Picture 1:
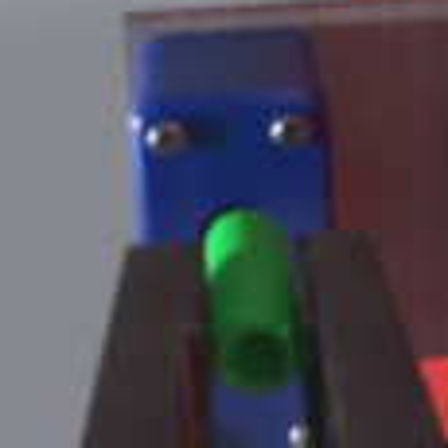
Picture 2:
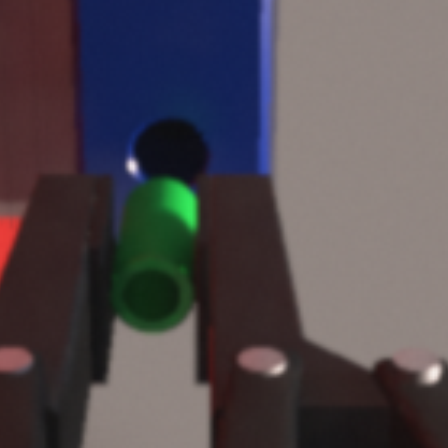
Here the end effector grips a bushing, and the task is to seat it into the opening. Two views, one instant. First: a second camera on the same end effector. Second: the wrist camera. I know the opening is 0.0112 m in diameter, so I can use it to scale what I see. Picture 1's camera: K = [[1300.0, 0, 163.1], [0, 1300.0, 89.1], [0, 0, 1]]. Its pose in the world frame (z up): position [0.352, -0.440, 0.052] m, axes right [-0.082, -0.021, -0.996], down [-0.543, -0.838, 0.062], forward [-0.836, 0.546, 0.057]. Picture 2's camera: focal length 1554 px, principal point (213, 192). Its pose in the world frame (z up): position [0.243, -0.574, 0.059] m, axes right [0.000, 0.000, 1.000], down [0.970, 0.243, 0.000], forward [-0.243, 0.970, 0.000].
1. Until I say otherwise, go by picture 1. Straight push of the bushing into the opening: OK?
Not yet. Tilt the bushing's back end 2° closer to the camera, pivoting on its tip. Shift the bushing 1.0 mm left and 4.6 mm farther from the camera. Then slide it straight in.
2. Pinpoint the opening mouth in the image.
(239, 241)
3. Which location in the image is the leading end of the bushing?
(247, 245)
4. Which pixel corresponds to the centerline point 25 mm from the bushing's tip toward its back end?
(254, 348)
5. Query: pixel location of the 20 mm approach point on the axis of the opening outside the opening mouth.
(243, 309)
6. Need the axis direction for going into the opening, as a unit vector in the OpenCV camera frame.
[0.03, -0.33, 0.94]
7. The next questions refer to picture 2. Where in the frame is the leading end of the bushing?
(160, 214)
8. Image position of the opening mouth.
(169, 155)
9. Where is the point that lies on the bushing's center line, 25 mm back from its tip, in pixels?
(152, 288)
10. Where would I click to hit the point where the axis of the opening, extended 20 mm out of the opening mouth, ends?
(165, 211)
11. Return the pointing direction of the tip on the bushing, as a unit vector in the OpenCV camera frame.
[0.01, -0.36, 0.93]
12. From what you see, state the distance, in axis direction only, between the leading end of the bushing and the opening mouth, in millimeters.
10.9 mm
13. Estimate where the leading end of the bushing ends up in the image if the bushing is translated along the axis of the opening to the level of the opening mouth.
(162, 184)
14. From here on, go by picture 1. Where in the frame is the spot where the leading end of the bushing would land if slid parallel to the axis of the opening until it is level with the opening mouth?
(244, 211)
